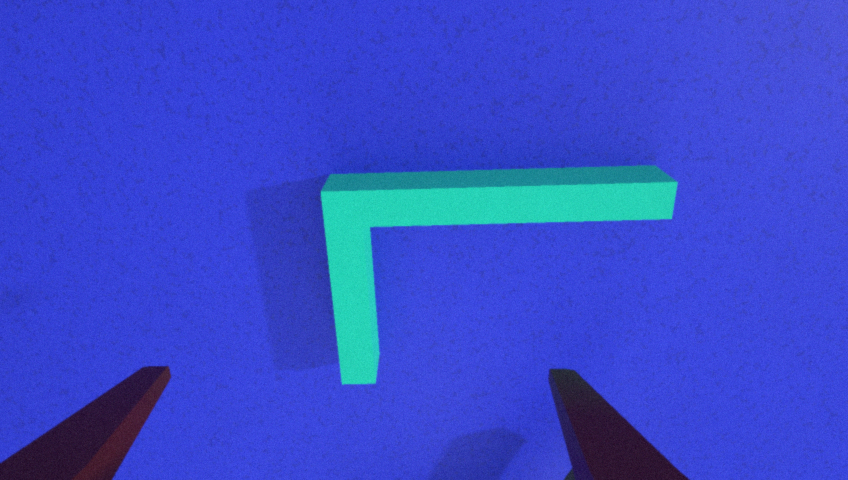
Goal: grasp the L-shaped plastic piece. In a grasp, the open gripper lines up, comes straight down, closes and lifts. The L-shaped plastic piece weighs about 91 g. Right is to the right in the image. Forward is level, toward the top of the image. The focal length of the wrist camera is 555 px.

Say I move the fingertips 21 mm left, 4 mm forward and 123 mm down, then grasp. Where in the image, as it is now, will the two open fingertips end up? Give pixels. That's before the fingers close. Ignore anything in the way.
[236, 198] and [450, 200]

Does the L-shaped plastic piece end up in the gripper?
No

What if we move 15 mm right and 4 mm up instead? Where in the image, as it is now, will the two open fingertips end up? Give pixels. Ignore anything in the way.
[221, 381] and [610, 384]

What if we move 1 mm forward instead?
[168, 368] and [547, 371]
